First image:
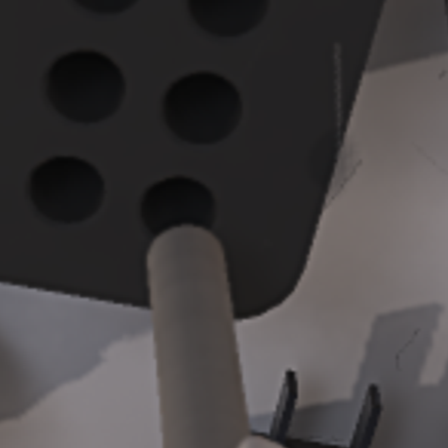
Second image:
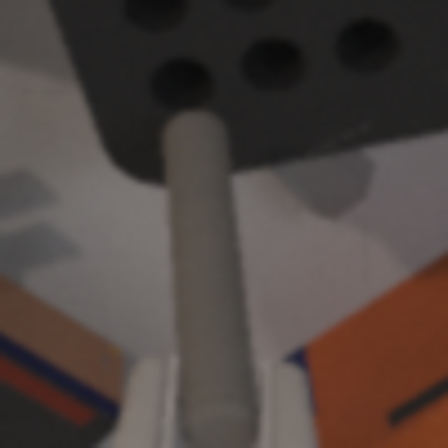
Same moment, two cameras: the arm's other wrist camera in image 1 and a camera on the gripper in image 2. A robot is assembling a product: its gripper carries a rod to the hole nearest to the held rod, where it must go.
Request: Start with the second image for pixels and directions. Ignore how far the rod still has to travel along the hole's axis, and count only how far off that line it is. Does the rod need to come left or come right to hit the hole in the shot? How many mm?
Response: Left, 2 mm
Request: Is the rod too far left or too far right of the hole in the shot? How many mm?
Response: Right, 2 mm
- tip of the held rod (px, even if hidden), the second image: (194, 133)
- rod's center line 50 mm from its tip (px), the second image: (219, 411)
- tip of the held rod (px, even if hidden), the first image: (185, 255)
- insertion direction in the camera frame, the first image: [0.07, -0.66, 0.74]
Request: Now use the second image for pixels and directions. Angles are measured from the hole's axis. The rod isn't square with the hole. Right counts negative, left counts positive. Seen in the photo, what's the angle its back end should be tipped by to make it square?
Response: 4.4°
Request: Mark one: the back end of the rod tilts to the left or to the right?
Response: right
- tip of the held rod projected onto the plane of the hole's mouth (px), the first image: (187, 199)
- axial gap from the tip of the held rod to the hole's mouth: 12 mm
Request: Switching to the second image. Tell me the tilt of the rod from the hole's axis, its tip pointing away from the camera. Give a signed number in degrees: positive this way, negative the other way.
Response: -3.1
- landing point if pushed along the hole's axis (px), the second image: (196, 88)
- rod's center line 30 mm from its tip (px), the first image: (204, 416)
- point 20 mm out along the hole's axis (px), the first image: (173, 312)
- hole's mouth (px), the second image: (181, 87)
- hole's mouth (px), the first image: (178, 213)
